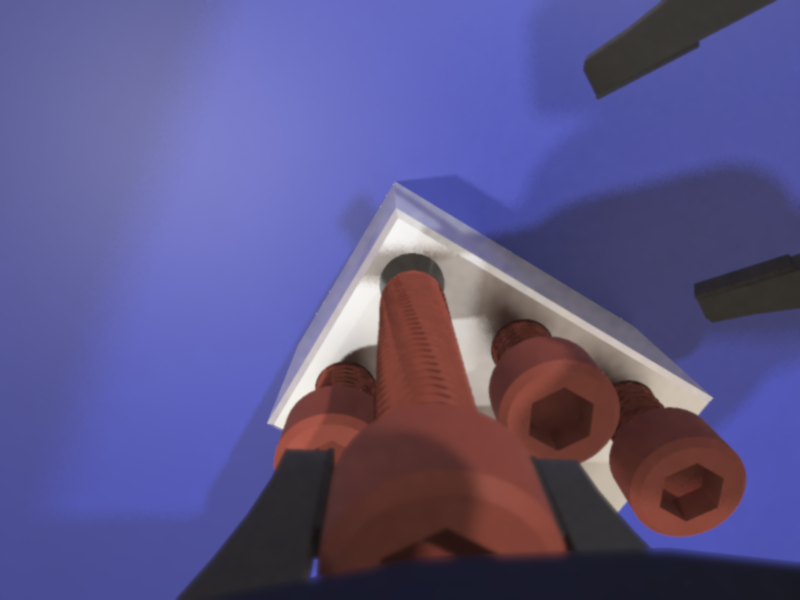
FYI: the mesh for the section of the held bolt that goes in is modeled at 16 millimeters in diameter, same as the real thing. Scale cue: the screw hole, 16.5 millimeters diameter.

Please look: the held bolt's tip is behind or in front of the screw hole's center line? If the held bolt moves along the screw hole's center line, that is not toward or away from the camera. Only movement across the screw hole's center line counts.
behind
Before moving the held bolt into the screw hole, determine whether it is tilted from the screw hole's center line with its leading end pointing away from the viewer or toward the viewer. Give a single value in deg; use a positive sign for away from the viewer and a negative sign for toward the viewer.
0
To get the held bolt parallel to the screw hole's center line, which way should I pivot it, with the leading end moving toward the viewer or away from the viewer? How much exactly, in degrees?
0°
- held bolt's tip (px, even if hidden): (412, 301)
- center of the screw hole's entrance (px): (411, 284)
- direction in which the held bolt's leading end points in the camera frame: [-0.01, -0.30, 0.95]
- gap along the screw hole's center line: 7.4 mm
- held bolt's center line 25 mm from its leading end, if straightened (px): (416, 338)
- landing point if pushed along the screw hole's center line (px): (411, 292)
